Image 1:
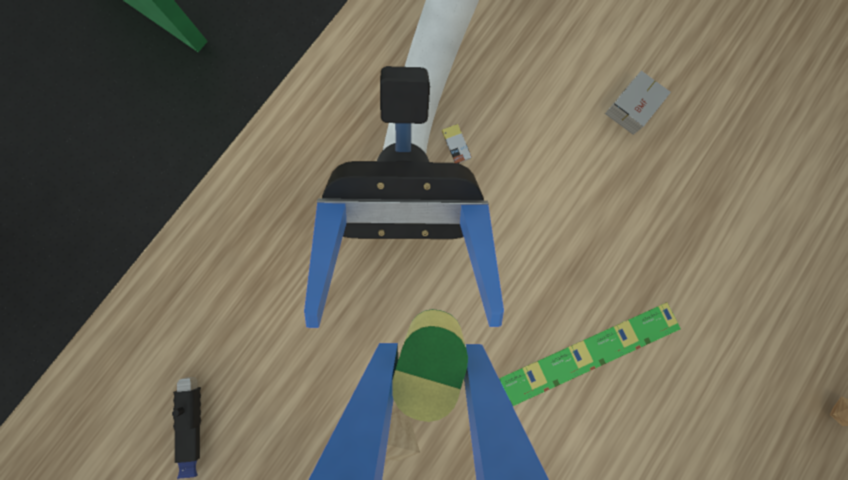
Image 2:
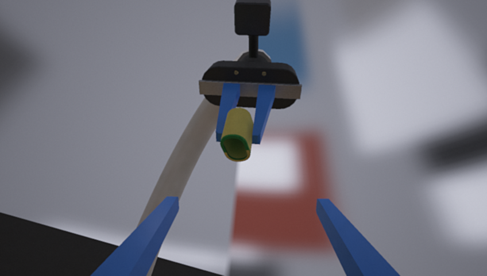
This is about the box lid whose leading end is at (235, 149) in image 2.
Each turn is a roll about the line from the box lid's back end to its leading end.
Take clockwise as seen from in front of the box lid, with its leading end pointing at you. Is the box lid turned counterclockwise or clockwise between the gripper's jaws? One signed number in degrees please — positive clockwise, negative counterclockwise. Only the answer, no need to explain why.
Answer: -15
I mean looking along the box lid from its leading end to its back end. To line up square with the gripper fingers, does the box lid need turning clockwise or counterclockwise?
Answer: clockwise
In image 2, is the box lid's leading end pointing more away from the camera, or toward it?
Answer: toward
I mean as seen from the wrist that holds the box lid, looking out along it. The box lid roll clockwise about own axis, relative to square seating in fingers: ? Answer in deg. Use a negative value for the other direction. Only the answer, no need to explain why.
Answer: 15
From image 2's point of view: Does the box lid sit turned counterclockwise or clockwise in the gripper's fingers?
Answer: counterclockwise
